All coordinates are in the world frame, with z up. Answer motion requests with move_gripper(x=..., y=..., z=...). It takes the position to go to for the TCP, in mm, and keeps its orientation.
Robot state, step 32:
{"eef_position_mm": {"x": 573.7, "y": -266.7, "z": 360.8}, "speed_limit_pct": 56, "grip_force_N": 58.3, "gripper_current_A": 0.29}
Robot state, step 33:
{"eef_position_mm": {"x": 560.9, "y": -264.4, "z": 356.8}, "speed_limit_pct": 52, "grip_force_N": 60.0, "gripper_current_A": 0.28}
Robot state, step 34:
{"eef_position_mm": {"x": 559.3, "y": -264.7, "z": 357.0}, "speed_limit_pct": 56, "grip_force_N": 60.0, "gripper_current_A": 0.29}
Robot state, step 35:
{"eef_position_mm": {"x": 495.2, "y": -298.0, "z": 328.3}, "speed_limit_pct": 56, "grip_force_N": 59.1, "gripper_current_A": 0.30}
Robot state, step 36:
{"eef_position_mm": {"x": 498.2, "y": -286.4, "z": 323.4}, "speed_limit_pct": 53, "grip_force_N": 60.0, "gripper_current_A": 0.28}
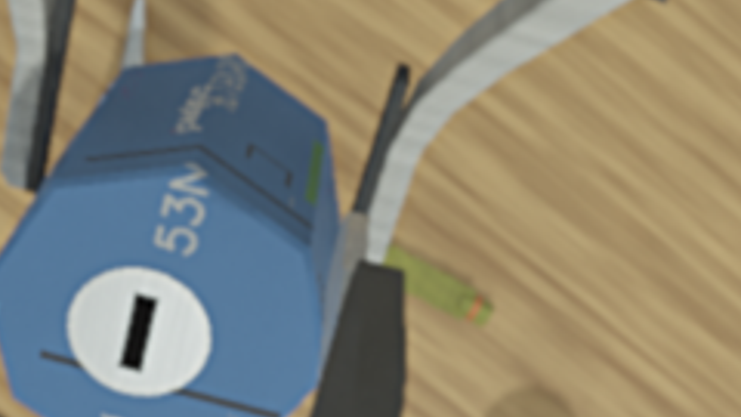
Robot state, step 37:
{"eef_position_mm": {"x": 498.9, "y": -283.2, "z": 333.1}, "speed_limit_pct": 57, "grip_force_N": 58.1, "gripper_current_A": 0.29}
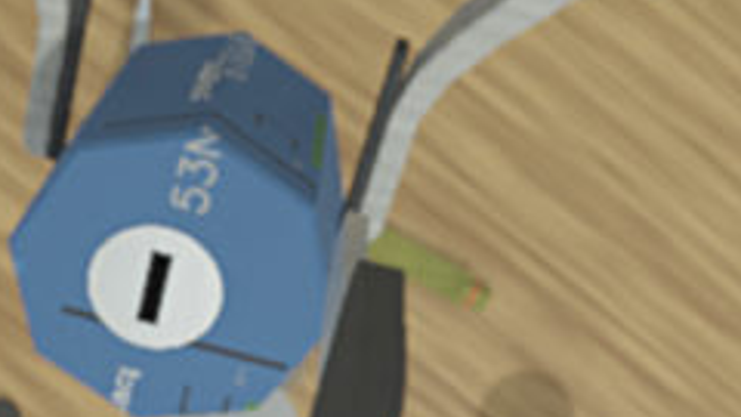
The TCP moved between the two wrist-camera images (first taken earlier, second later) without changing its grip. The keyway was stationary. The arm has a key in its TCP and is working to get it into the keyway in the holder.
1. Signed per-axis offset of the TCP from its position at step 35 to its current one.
{"x": 3.7, "y": 14.8, "z": 4.8}
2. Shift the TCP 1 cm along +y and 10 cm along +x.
move_gripper(x=598.9, y=-273.2, z=333.1)
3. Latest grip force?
58.1 N
